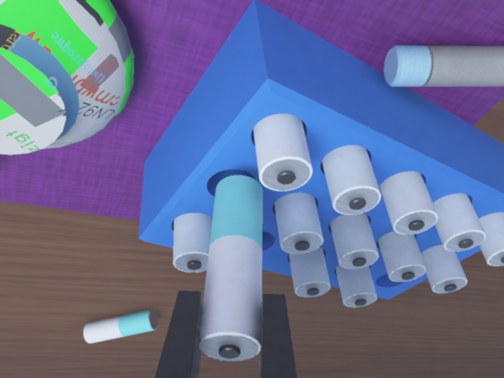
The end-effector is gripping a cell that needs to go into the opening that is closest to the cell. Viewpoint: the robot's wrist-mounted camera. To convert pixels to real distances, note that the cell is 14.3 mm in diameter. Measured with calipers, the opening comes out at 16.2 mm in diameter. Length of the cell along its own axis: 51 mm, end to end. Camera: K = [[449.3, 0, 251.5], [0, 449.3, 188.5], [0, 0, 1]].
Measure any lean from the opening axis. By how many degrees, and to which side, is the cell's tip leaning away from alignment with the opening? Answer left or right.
6 degrees, right

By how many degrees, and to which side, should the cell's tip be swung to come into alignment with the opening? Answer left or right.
6 degrees, left

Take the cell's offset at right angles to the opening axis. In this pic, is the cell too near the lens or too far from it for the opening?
Too near

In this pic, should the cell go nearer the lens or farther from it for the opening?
Farther

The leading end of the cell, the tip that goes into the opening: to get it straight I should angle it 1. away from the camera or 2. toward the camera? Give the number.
2

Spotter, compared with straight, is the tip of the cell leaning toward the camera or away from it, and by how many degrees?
Away from the camera, 7°

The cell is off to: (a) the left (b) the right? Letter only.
b

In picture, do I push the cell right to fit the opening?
No
